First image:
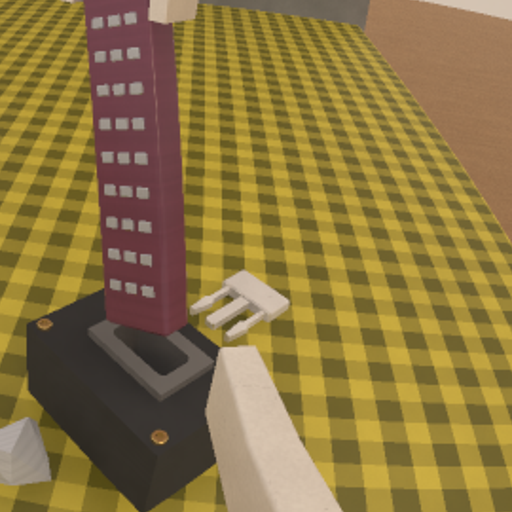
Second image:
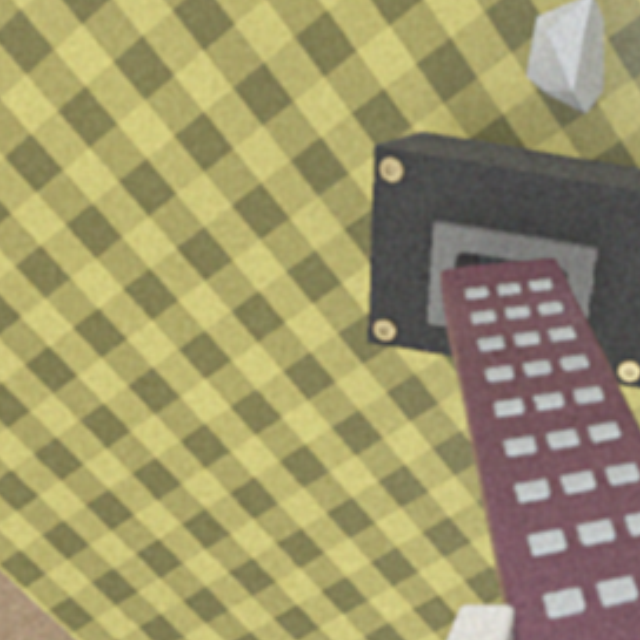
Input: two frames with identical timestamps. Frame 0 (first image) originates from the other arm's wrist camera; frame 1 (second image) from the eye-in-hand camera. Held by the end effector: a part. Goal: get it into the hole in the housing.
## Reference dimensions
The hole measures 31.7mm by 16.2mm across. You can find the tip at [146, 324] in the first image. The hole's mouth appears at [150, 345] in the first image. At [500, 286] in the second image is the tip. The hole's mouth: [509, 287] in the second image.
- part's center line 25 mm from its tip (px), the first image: [143, 262]
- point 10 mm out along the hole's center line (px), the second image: [502, 298]
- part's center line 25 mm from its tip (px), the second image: [516, 333]
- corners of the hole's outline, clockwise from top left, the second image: [455, 250], [570, 269], [562, 324], [451, 306]
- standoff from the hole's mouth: 14.0 mm
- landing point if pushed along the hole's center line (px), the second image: [511, 272]
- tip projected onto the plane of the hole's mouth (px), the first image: [142, 349]

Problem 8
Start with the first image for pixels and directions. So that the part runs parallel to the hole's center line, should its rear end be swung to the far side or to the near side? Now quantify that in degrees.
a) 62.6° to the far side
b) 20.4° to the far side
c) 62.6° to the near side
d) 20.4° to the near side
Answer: d

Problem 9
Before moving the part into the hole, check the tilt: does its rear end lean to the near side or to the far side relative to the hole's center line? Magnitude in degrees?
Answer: 20.4° to the far side

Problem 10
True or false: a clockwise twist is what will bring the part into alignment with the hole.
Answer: True

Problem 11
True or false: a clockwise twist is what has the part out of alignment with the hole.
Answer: False

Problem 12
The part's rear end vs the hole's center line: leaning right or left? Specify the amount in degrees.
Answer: 10.2° left

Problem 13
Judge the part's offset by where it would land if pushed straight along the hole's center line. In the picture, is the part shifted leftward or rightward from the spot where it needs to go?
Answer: It's shifted leftward.

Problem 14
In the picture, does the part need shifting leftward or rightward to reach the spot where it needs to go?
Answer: It needs shifting rightward.

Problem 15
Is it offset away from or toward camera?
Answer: Toward
